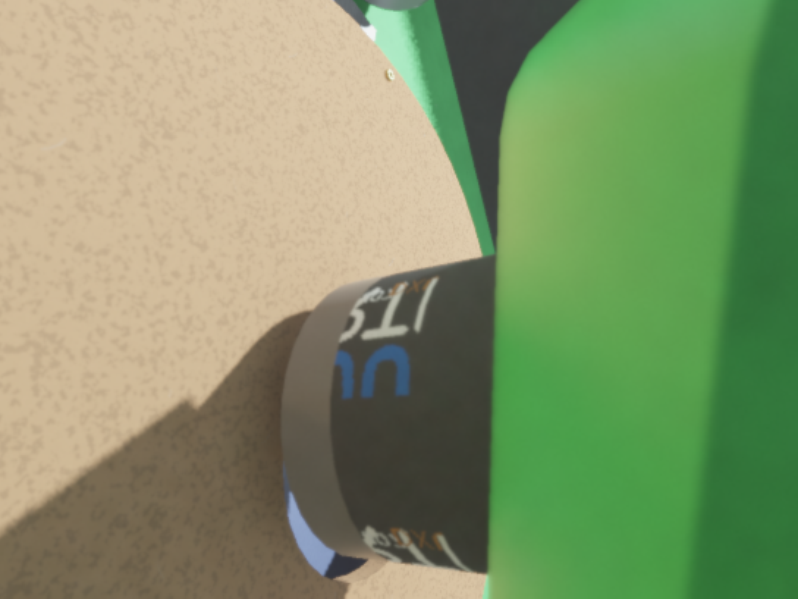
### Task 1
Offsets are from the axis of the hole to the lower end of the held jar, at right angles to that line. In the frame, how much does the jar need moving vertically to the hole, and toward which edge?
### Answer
7.5 mm, toward the bottom edge

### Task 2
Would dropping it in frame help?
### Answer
Yes

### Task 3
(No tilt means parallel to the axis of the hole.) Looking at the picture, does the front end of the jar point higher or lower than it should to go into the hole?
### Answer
lower

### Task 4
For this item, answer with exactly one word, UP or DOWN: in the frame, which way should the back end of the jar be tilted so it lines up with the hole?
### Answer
DOWN

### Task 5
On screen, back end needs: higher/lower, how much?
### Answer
Lower, 3°

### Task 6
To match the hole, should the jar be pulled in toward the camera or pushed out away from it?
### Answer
Pushed out
